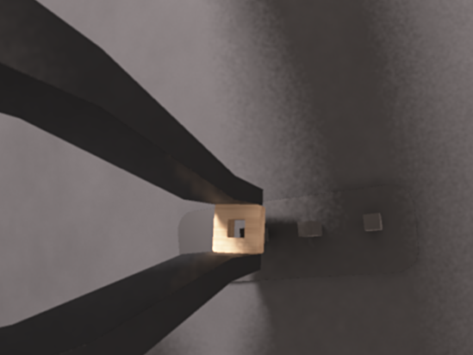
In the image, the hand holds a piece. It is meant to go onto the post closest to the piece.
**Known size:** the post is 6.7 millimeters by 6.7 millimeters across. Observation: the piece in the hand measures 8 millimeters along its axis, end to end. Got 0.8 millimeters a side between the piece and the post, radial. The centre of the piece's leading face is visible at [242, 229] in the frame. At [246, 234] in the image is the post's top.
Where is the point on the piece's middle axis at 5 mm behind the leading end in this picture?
[238, 228]
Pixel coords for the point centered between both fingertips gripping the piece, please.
[239, 228]
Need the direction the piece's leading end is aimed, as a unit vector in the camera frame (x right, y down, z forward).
[0.23, 0.03, 0.97]
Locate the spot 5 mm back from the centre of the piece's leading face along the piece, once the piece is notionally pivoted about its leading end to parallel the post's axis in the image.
[237, 228]
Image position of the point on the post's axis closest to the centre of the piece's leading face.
[242, 234]
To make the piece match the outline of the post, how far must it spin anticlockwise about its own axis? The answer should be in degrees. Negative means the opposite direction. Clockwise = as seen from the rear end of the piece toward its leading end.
7
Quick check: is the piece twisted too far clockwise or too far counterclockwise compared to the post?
clockwise
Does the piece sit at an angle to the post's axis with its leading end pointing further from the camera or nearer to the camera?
Further
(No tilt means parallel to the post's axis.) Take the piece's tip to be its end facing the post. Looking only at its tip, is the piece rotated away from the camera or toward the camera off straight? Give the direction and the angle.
Away from the camera, 4°
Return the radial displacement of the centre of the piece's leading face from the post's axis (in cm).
0.26 cm
